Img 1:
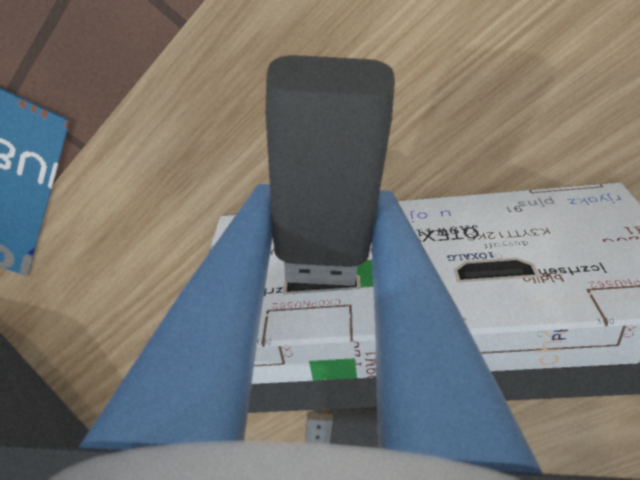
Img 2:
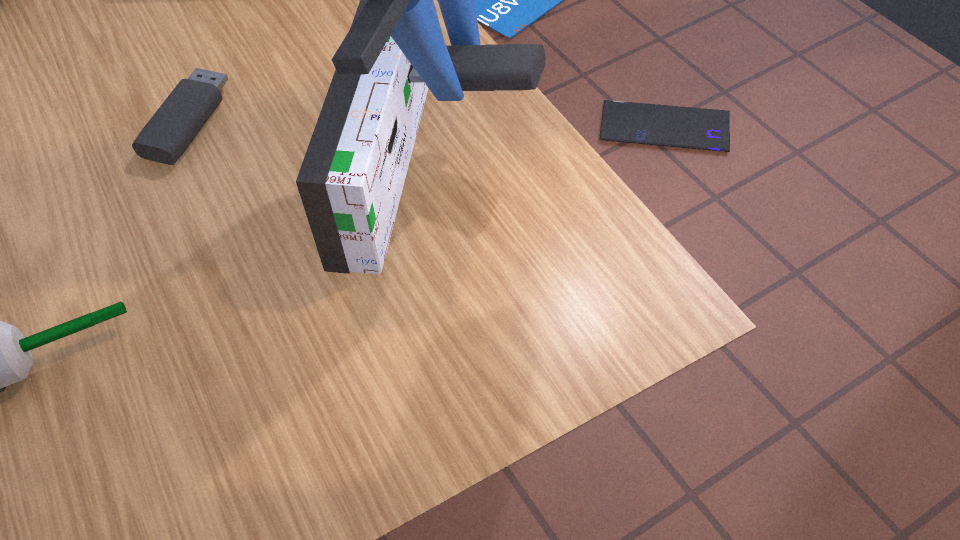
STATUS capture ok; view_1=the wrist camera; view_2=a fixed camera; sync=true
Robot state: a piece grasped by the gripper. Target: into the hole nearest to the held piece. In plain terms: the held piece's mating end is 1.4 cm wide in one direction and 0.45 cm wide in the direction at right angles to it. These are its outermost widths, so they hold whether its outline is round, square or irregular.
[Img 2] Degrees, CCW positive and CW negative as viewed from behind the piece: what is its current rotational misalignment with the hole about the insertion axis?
-2°

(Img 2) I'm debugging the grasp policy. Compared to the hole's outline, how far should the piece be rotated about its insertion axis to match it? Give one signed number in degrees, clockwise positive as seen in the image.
-2°

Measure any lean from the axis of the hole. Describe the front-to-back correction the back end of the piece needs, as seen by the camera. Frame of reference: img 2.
Leaning away from the camera

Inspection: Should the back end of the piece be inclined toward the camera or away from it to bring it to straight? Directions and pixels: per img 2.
The back end should be inclined 15° away from the camera.

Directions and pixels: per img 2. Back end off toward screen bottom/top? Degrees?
Toward screen top, 4°

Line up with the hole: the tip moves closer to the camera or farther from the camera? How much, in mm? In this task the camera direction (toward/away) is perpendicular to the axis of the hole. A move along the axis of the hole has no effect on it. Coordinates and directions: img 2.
closer, 0.1 mm
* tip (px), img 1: x=320, y=275
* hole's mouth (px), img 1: x=321, y=281
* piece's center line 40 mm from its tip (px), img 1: x=328, y=111
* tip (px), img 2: x=416, y=68
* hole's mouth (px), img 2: x=411, y=68
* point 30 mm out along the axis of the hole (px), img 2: x=494, y=73
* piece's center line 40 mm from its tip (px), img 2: x=521, y=67
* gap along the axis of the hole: 1.6 mm
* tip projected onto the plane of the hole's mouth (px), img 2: x=412, y=68
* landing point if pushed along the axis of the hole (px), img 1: x=321, y=281
